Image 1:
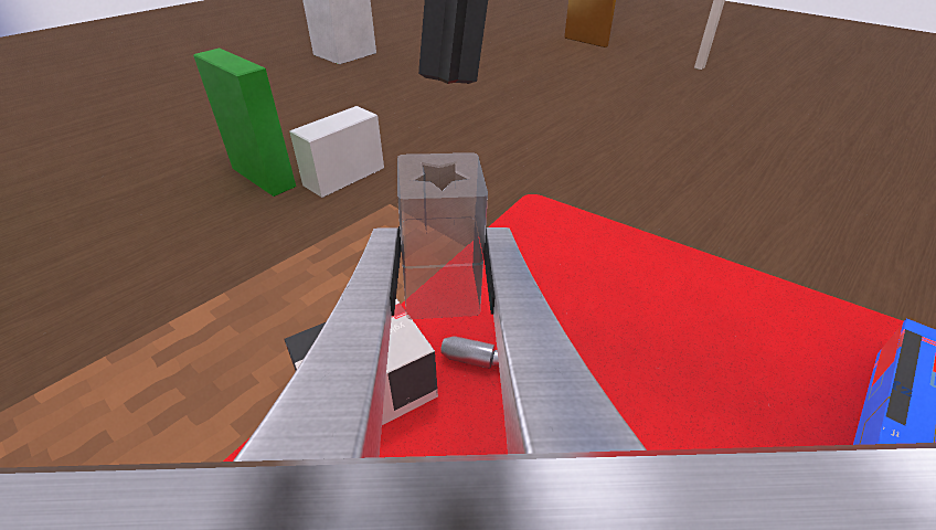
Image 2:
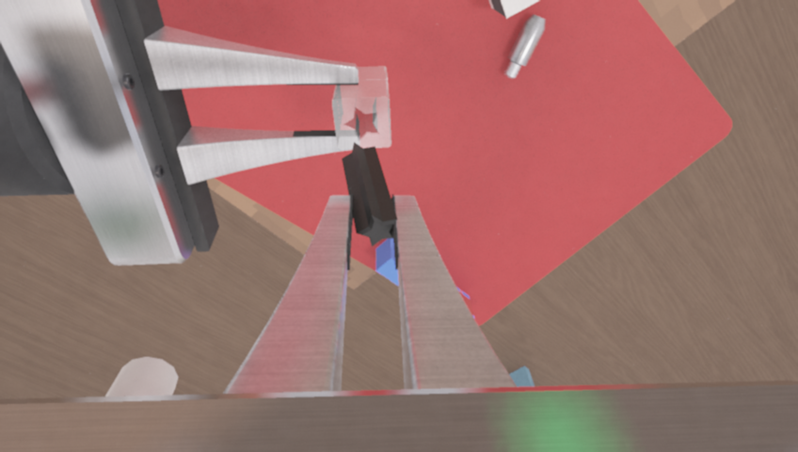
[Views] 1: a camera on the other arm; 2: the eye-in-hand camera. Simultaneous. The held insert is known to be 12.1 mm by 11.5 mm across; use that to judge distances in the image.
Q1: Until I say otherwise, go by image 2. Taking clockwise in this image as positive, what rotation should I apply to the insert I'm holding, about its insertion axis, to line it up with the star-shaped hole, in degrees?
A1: -3°
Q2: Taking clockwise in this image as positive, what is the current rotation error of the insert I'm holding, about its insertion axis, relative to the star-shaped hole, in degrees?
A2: +3°
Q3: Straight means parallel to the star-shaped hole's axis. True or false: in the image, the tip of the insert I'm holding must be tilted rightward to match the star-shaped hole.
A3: True
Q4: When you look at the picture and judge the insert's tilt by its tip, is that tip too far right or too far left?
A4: The tip is too far left.
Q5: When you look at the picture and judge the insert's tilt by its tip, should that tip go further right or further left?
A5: The tip should go further right.
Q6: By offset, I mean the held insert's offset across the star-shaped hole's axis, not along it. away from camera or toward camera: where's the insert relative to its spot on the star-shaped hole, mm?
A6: away from camera, 2 mm
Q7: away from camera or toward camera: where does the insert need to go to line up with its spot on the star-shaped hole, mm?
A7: toward camera, 2 mm
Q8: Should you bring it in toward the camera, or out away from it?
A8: In toward the camera
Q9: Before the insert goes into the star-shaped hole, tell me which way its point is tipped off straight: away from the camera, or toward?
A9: Toward
